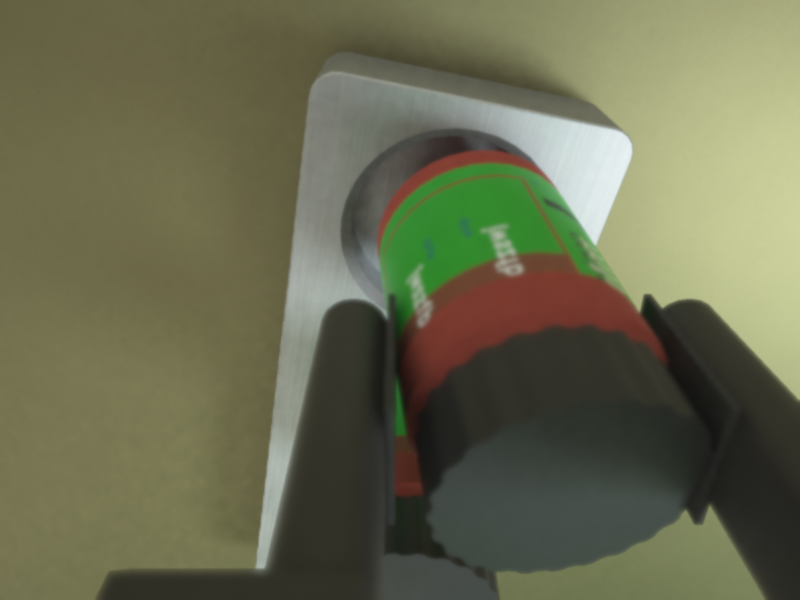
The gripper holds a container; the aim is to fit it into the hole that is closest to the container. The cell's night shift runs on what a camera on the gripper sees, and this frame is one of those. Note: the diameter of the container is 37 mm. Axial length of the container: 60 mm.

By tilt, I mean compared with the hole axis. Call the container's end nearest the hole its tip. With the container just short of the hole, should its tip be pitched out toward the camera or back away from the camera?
Back away from the camera
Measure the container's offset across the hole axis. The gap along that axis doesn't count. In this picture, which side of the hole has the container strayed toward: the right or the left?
It has strayed toward the right.
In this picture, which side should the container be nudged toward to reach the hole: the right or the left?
It should be nudged toward the left.
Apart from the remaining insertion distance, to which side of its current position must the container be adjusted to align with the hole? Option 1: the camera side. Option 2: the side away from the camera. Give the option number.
2
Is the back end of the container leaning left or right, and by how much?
Right, 5°
